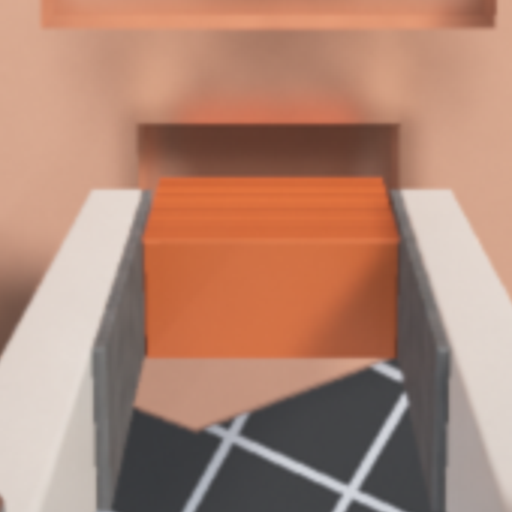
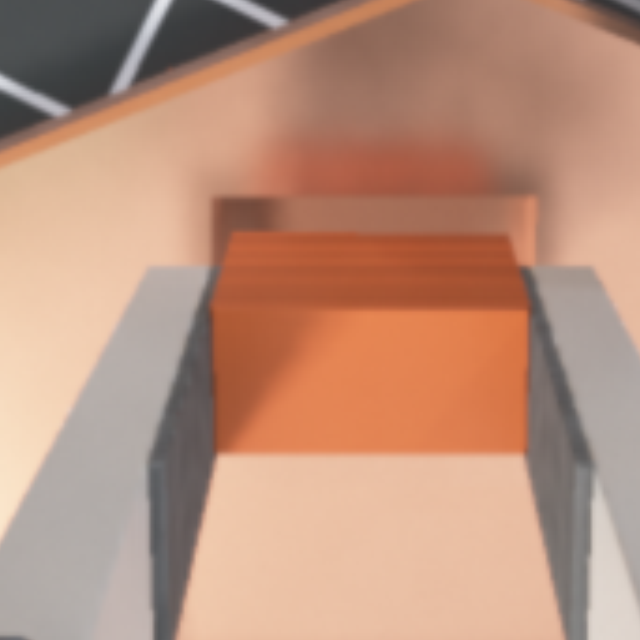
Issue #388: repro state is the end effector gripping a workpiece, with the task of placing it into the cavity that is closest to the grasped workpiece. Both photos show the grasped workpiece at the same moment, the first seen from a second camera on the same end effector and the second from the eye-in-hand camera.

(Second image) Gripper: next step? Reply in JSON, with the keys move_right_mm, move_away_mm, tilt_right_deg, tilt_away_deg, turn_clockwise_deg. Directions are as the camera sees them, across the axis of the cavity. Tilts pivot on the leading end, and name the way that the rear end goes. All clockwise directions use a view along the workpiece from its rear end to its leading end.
{"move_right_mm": 0.4, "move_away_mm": 2.0, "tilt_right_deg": 0, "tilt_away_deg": 0, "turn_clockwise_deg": 0}
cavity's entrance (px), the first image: (268, 197)
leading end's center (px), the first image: (270, 229)
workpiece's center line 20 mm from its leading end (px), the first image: (271, 299)
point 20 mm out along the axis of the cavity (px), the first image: (268, 258)
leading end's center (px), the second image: (370, 297)
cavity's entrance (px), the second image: (373, 289)
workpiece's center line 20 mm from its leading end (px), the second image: (370, 381)
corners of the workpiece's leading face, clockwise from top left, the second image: (232, 232), (508, 232), (505, 361), (235, 361)
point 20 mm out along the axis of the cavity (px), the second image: (374, 367)
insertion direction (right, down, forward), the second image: [0.00, -0.17, 0.98]
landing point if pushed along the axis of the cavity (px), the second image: (370, 273)
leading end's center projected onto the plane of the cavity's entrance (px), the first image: (270, 209)
